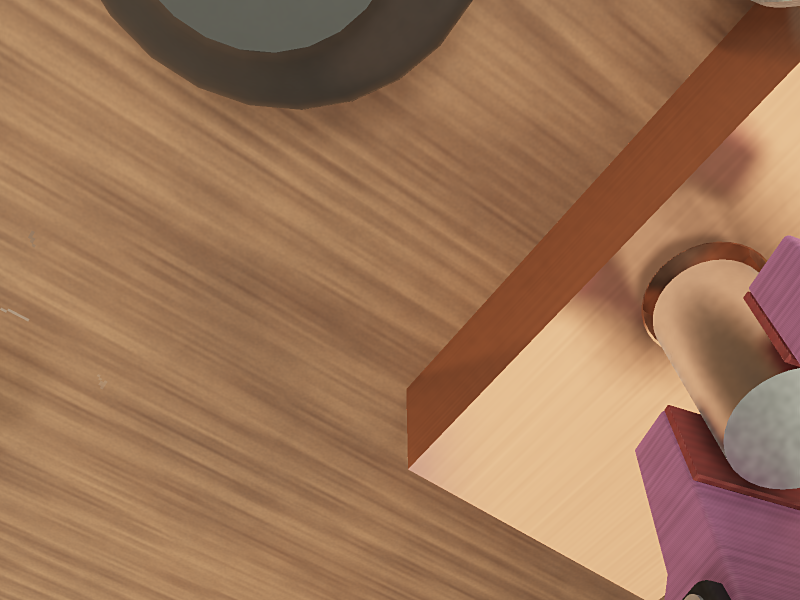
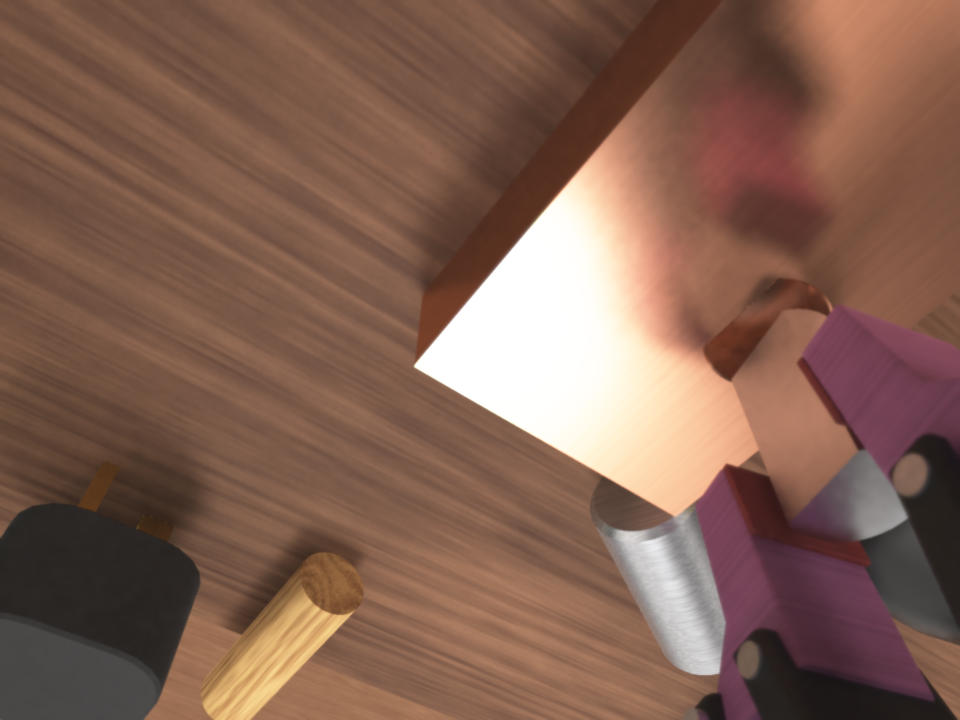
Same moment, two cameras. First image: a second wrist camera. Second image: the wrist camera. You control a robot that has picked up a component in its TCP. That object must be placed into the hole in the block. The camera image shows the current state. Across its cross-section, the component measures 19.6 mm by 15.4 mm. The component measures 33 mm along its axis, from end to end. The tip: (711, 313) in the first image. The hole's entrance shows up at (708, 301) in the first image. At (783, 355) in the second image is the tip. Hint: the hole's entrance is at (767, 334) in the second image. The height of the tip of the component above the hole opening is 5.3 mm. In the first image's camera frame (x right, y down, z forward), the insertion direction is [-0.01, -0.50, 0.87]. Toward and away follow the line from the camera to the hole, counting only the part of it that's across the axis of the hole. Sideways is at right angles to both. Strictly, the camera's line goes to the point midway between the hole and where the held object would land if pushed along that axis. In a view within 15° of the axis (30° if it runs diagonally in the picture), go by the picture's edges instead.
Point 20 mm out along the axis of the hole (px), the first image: (752, 368)
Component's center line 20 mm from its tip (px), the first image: (760, 378)
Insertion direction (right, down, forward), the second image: [0.00, -0.57, 0.82]
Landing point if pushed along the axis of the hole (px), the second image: (774, 338)
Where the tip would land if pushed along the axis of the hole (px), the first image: (701, 297)
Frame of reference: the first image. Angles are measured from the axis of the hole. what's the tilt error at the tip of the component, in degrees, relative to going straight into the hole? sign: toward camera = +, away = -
-3°
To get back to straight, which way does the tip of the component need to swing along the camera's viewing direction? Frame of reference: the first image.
Toward the camera
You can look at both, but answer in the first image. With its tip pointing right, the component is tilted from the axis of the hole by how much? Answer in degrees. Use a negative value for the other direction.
-2
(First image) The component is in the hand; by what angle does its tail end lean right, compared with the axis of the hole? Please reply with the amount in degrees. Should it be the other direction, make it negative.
2
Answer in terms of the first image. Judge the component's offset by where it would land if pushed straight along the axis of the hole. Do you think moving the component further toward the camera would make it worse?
Yes
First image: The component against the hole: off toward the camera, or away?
toward the camera
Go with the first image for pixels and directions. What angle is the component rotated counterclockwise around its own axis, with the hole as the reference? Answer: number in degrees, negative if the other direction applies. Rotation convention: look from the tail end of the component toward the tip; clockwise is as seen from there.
16
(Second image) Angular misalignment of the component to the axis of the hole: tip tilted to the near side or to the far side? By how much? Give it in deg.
Near side, 3°
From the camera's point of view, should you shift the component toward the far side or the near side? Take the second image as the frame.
The near side
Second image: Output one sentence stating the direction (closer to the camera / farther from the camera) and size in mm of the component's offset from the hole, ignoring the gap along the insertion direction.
The component is 1.5 mm farther from the camera.
